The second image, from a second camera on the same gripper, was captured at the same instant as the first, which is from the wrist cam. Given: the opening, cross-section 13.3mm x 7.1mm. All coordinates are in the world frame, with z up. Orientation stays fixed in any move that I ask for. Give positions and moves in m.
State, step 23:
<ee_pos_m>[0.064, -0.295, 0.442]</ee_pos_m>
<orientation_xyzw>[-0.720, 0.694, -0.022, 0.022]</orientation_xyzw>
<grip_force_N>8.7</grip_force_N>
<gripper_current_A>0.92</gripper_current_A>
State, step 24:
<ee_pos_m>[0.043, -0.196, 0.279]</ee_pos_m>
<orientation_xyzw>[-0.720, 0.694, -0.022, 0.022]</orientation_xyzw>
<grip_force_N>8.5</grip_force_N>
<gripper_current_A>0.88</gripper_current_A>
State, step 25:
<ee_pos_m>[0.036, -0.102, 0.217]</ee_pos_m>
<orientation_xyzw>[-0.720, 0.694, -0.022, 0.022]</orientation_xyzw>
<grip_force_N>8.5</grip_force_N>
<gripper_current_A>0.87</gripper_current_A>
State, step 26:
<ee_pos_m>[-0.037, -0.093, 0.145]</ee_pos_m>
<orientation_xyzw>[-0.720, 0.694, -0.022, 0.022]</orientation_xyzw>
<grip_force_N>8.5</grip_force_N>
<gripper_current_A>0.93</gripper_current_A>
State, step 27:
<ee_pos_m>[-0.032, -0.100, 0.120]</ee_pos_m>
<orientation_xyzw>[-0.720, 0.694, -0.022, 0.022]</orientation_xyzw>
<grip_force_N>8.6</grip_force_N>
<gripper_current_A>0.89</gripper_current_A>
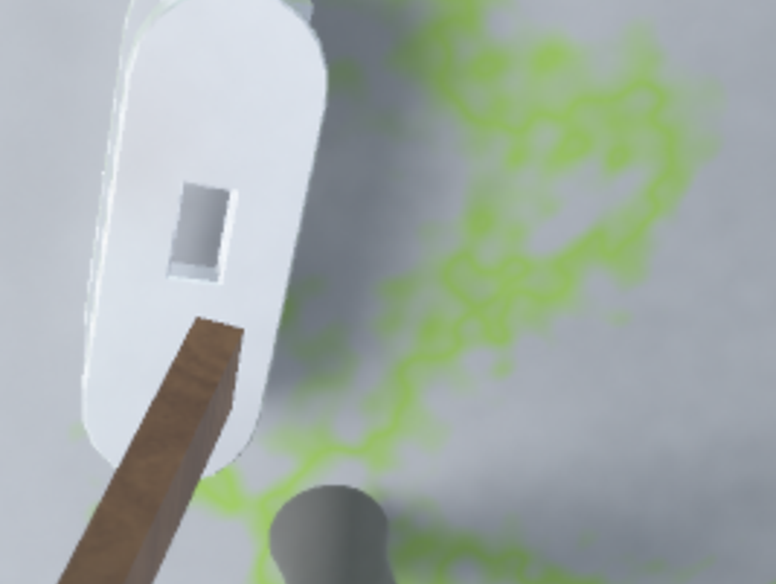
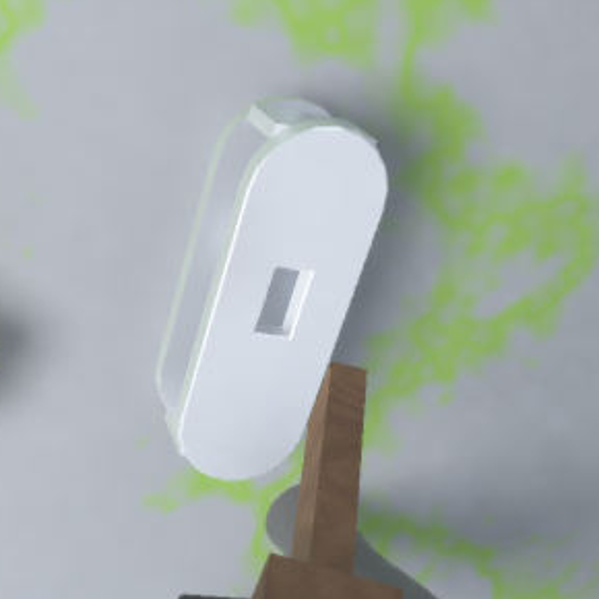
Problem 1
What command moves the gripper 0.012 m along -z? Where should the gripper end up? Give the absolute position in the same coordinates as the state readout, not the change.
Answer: [-0.032, -0.100, 0.108]
